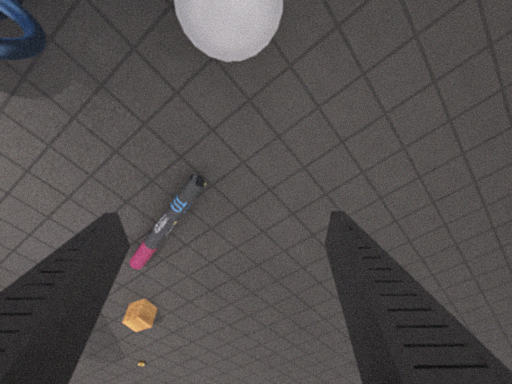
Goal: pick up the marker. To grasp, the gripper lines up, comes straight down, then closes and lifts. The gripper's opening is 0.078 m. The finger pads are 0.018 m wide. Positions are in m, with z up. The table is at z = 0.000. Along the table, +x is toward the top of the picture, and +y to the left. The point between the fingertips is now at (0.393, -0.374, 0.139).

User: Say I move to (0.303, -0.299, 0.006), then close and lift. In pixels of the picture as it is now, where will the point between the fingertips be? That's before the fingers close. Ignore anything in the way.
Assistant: (165, 202)

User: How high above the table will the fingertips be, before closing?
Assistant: 0.006 m

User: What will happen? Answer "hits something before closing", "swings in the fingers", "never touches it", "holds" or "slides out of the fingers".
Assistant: holds
